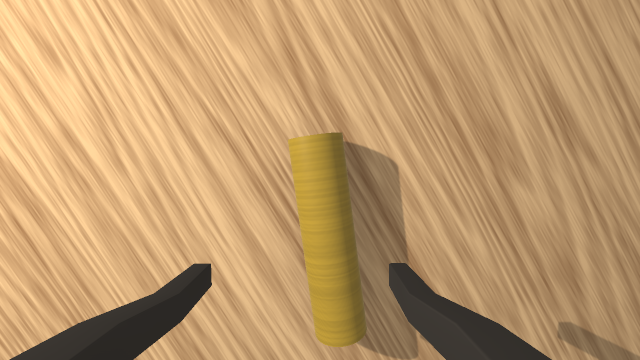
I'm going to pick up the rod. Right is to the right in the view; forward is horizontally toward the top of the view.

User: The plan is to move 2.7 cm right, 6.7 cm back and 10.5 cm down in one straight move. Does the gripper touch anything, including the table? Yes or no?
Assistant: Yes
